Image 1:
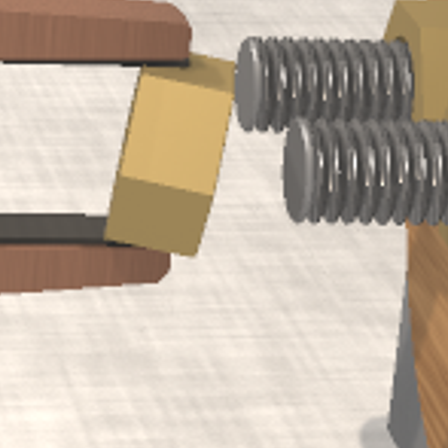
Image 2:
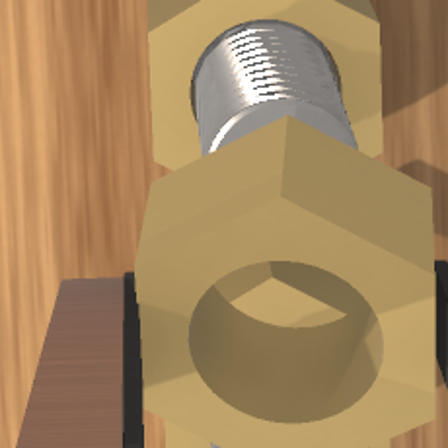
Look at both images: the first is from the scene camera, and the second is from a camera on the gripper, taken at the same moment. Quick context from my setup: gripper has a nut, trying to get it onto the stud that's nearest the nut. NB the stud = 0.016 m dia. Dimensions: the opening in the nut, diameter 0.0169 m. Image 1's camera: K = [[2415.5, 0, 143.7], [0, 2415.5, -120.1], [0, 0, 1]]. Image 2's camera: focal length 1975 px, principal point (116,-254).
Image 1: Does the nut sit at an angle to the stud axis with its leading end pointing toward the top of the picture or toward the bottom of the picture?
down

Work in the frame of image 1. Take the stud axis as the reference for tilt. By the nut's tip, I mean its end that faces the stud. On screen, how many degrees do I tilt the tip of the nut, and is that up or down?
11°, up

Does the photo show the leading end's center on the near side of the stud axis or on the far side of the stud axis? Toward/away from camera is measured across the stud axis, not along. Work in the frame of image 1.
far side

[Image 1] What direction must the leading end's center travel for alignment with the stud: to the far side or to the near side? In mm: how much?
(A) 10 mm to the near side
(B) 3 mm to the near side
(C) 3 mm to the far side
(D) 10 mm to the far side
B

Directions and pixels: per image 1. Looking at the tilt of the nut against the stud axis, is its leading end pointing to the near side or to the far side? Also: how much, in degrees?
8 deg to the near side

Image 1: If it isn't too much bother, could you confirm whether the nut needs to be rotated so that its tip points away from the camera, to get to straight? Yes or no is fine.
Yes

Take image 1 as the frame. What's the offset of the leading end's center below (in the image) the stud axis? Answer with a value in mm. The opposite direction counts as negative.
-1

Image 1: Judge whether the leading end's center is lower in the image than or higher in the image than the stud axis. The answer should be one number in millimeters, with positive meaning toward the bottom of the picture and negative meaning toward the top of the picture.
-1
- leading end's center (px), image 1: (216,159)
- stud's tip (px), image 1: (294,170)
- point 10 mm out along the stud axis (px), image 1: (227,168)
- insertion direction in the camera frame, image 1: [0.98, 0.04, 0.17]
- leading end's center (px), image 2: (292,251)
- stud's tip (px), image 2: (283,175)
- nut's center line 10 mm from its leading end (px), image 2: (287,317)
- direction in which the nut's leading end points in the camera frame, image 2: [0.13, -0.35, 0.93]
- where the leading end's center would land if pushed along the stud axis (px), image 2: (283,207)
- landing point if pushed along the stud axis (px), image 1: (289,160)

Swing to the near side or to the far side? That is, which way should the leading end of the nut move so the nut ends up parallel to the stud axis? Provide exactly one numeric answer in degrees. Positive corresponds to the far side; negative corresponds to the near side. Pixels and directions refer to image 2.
10

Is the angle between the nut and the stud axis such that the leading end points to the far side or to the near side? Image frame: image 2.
near side
